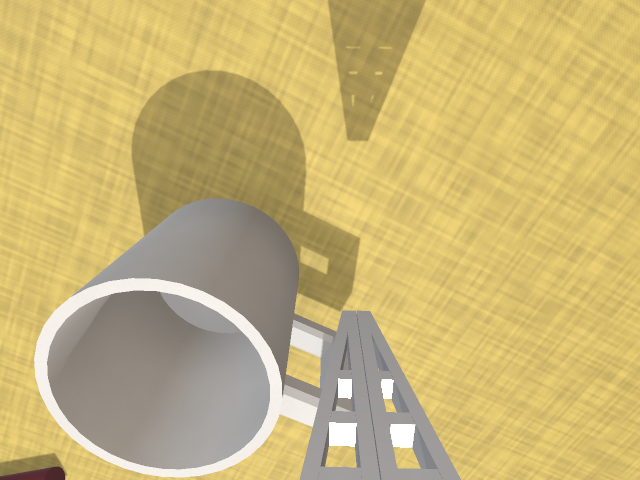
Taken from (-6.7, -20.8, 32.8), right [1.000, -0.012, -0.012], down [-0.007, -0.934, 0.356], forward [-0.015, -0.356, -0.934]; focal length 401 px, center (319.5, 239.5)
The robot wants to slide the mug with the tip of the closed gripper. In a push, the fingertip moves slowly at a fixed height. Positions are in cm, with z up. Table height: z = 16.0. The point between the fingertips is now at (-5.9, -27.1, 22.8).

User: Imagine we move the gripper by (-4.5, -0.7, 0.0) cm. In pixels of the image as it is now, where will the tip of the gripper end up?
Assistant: (202, 338)

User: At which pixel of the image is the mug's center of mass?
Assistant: (219, 314)

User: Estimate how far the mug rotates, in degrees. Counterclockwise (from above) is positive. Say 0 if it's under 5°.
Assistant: 19
